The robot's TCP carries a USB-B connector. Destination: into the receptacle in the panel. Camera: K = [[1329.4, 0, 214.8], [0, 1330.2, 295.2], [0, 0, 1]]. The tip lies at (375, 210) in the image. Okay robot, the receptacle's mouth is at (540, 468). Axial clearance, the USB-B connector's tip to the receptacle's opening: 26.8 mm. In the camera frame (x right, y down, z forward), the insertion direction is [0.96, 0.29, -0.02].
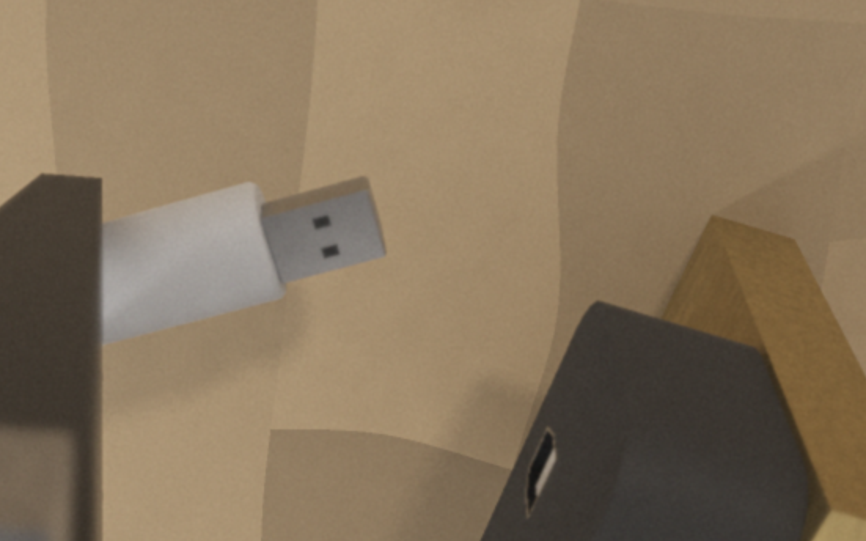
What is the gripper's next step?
Tilt the USB-B connector's back end 31° up in the image and 10° toward the camera, pivoting on its tip. Twist it 3° clockwise, as seen from its back end. Move the USB-B connector 22.2 mm down in the image and 6.3 mm away from the camera. Then push it straight in.
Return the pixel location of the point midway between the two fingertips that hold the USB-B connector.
(68, 283)
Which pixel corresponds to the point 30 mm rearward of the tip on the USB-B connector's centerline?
(118, 280)
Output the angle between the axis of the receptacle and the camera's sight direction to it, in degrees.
76°
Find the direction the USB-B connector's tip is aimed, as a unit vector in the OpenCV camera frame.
[0.95, -0.25, -0.18]
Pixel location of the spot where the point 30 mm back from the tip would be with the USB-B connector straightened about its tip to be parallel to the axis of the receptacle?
(113, 132)
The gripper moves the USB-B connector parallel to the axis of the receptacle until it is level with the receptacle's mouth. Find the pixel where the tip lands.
(612, 281)
